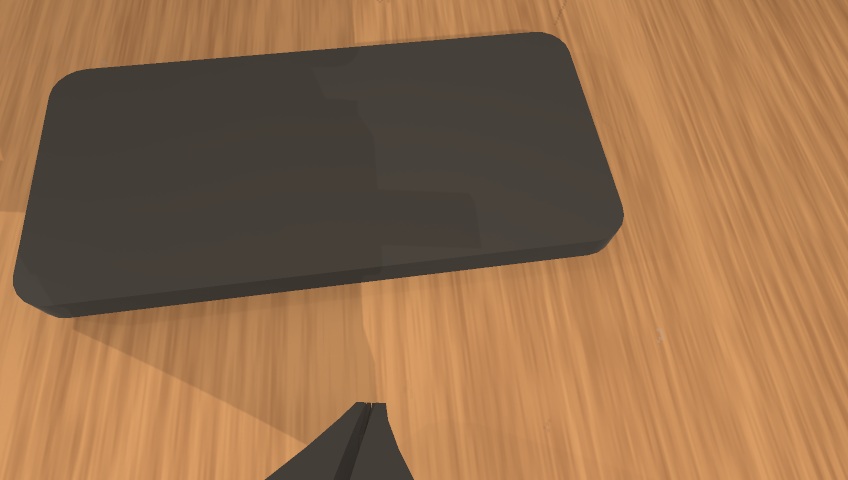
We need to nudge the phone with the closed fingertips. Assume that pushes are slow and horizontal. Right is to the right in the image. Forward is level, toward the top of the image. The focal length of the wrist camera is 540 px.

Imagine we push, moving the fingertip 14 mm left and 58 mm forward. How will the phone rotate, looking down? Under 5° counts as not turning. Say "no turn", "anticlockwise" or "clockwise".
no turn
